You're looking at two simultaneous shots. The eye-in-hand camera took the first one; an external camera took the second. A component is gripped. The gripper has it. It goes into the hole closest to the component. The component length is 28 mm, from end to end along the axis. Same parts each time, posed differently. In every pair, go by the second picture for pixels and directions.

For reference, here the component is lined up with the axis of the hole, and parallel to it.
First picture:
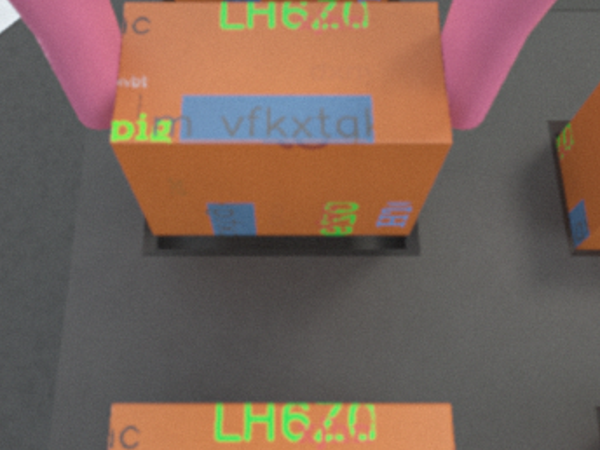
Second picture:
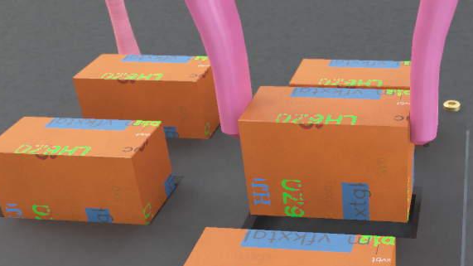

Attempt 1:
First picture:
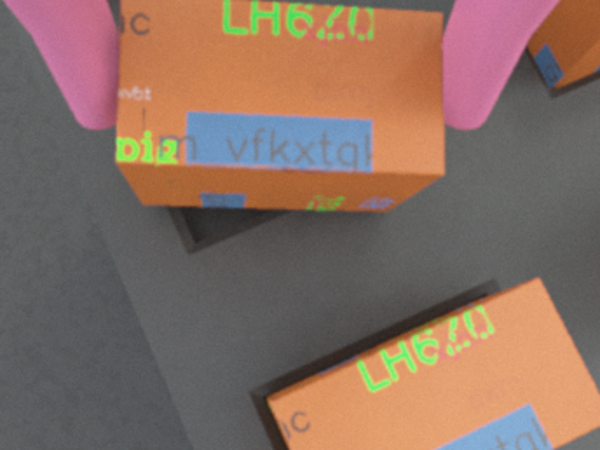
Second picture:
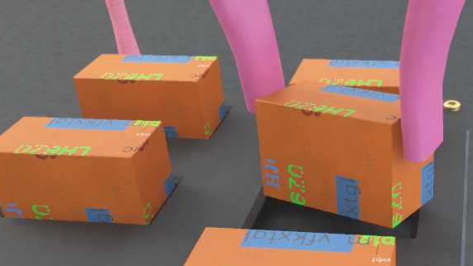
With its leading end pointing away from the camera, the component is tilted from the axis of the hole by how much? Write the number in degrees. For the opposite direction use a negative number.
-6.7

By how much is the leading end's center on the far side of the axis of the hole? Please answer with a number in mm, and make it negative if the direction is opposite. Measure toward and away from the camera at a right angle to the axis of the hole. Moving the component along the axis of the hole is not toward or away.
1

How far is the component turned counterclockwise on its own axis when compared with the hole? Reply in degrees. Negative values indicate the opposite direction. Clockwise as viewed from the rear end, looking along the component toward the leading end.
-24.7

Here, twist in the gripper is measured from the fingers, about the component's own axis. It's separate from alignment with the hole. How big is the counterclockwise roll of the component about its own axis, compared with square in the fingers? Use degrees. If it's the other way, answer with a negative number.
-0.6

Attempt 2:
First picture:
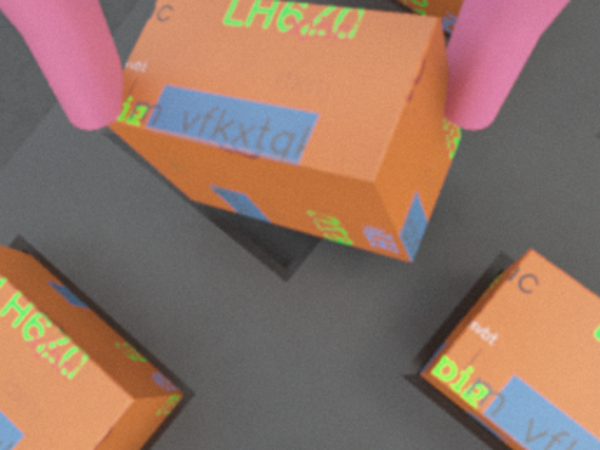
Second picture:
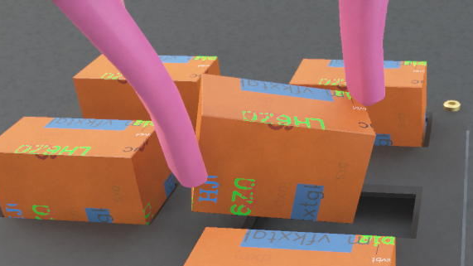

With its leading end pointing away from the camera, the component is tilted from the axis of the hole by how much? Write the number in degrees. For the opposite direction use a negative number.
3.9

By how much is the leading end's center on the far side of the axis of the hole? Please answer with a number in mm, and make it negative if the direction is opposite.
0

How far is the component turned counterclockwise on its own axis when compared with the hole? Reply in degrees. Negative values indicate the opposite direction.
18.4

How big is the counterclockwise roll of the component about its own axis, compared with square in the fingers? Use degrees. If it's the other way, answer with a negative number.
-24.1

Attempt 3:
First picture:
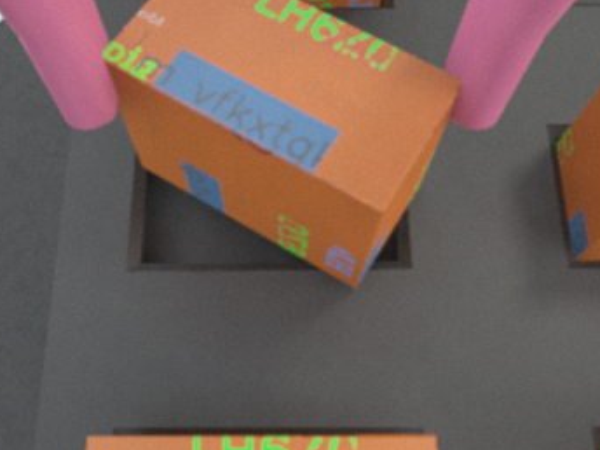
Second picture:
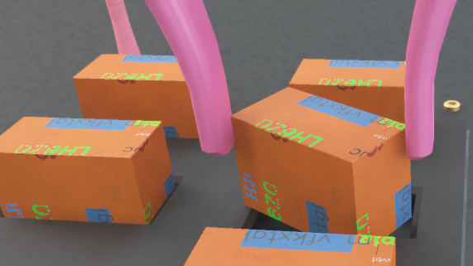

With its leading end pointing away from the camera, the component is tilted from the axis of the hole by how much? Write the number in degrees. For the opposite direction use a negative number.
1.6

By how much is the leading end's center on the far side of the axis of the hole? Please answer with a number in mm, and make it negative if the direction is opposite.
-3

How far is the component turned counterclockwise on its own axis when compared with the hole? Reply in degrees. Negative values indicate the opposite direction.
-31.9

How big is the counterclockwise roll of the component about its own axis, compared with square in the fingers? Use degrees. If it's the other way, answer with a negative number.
-31.9

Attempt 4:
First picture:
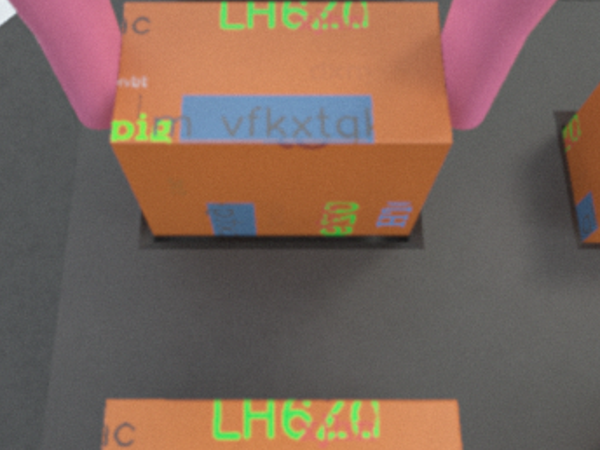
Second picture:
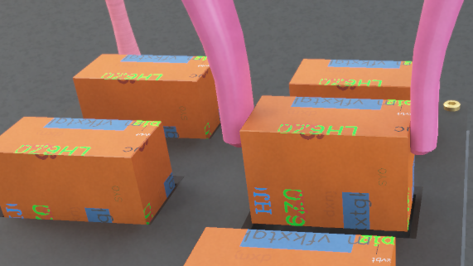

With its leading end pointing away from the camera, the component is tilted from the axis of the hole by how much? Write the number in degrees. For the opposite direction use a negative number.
0.0

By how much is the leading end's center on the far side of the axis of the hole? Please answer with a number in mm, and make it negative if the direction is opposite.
0

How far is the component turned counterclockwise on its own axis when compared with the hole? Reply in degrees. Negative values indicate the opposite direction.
0.0

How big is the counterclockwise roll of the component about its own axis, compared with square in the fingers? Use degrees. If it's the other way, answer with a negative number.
0.0

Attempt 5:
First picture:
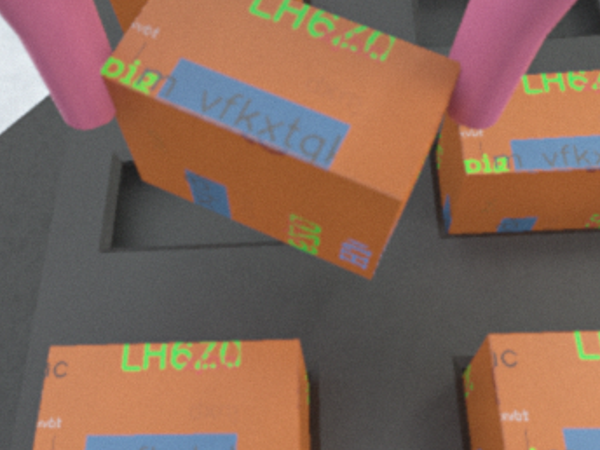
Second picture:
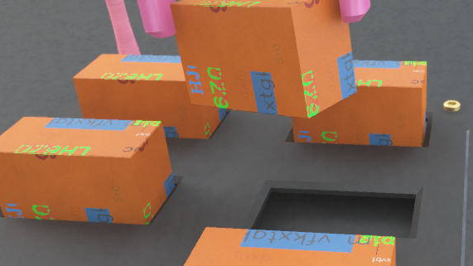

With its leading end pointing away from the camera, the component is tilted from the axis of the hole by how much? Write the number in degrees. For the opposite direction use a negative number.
-6.1

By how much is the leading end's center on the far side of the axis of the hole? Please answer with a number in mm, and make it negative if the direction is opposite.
18

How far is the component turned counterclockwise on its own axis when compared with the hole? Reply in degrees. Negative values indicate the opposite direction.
-25.4

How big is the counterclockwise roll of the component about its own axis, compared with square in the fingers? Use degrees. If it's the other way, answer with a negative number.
-25.4
